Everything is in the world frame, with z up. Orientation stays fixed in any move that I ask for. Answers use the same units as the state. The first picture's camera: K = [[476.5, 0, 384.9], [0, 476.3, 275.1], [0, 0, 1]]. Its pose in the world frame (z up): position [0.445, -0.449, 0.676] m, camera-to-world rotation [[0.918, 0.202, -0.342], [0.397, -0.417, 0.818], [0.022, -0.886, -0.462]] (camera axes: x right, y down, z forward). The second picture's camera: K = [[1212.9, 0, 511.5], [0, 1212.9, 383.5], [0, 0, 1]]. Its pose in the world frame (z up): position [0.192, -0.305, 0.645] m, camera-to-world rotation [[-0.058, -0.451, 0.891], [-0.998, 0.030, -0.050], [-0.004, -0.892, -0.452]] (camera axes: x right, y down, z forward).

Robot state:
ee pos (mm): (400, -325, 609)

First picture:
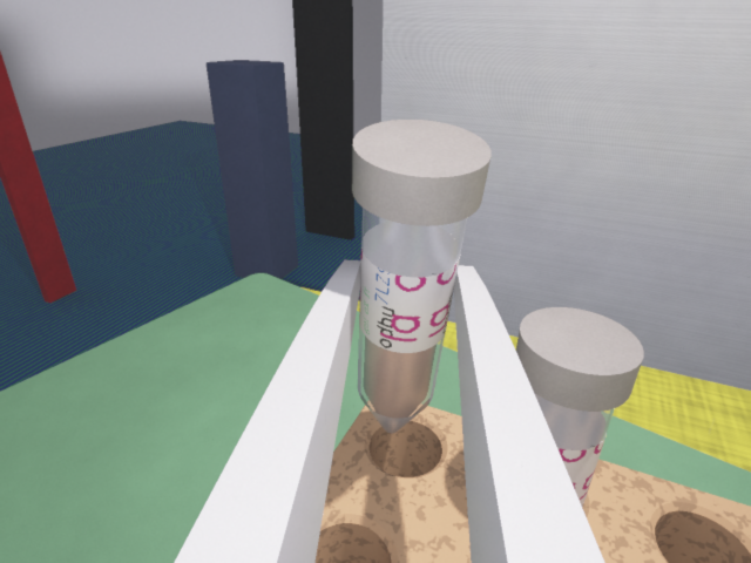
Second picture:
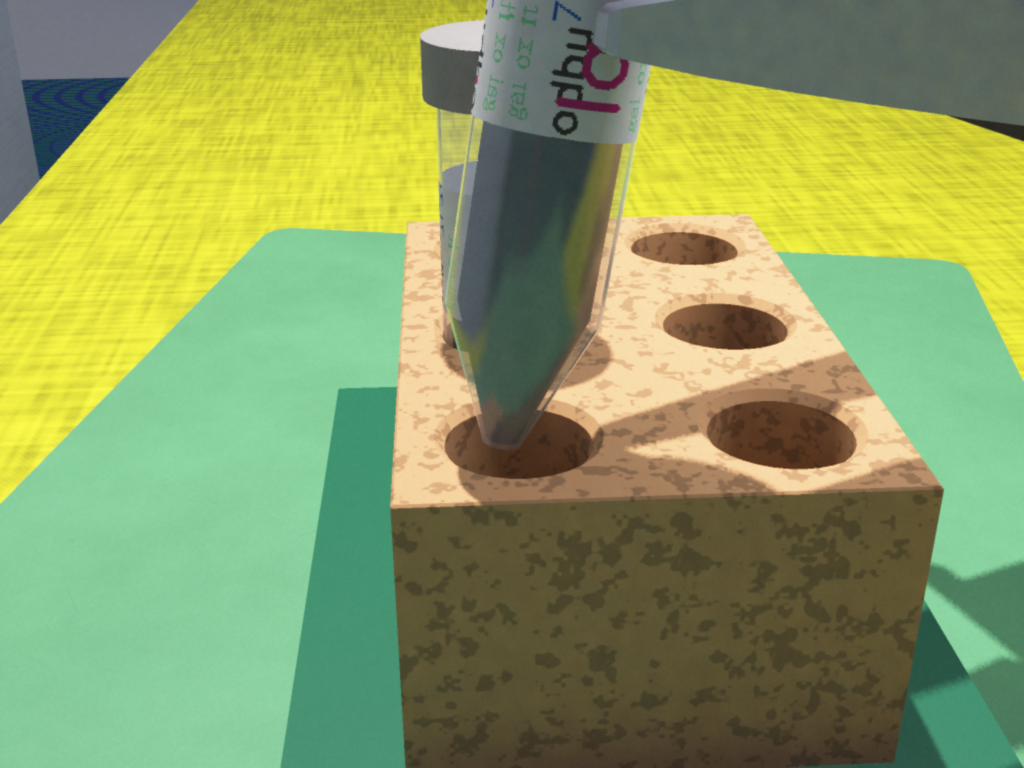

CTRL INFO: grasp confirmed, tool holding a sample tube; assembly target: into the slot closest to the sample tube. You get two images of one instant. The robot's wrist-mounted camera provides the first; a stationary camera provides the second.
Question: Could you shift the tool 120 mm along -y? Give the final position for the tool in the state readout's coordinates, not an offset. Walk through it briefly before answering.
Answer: Now at (400, -325, 609)
Move by (0, -120, 0)
x: 400 + 0 = 400
y: -325 - 120 = -445
z: 609 + 0 = 609
Answer: (400, -445, 609)

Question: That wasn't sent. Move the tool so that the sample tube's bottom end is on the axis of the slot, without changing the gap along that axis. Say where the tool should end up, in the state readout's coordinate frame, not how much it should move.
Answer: (408, -329, 609)
